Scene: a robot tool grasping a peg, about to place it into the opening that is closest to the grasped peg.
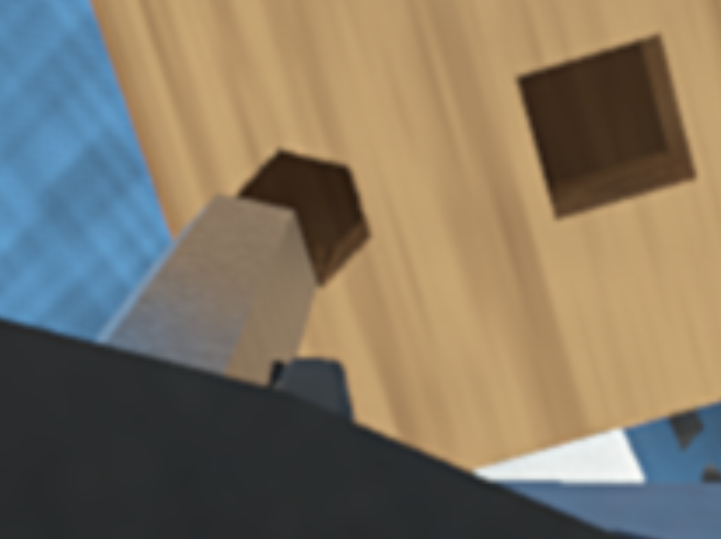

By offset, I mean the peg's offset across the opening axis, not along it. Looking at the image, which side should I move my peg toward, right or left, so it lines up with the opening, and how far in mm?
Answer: Right, 2.8 mm
